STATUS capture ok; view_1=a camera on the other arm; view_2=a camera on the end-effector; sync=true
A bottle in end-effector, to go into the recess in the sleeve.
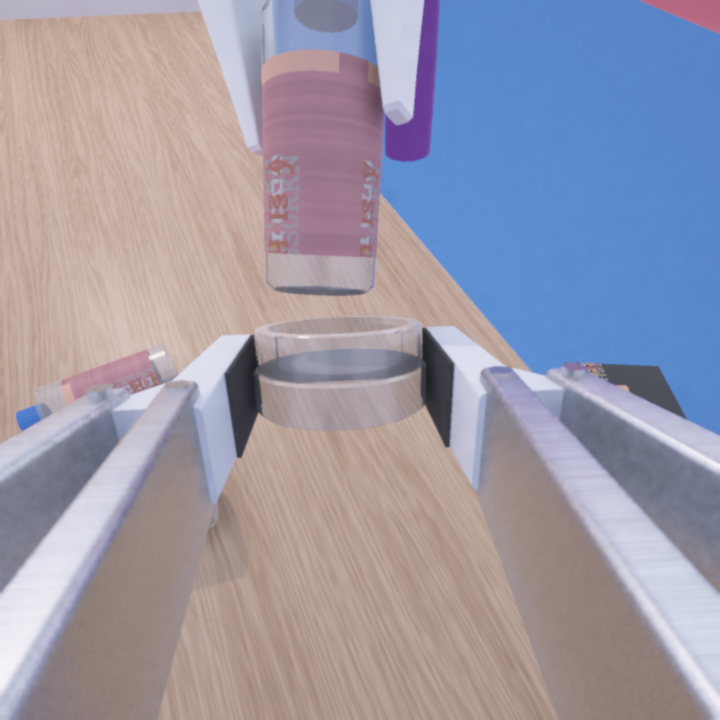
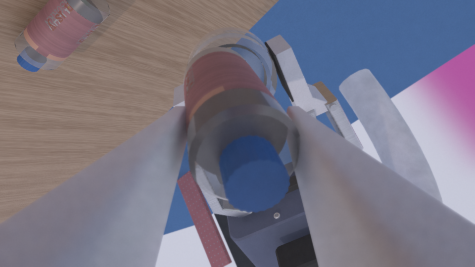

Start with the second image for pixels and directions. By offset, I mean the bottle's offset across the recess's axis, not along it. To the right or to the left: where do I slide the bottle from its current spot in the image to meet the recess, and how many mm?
To the right, 7.5 mm
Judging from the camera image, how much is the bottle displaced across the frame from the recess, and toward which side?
7.5 mm toward the left
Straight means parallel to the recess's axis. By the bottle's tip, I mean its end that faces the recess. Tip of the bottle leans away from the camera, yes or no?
No
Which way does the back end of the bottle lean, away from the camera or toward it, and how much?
Away from the camera, 2 degrees.
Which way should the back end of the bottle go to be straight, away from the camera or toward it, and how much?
Toward the camera, 2 degrees.
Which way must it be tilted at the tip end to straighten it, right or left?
right
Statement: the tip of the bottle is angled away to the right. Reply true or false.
false
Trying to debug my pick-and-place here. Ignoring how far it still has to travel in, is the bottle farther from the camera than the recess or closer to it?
Closer
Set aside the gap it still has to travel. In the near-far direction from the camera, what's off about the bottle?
It's too near the camera.
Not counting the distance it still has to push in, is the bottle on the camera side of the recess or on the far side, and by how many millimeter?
On the camera side, 6.2 mm.
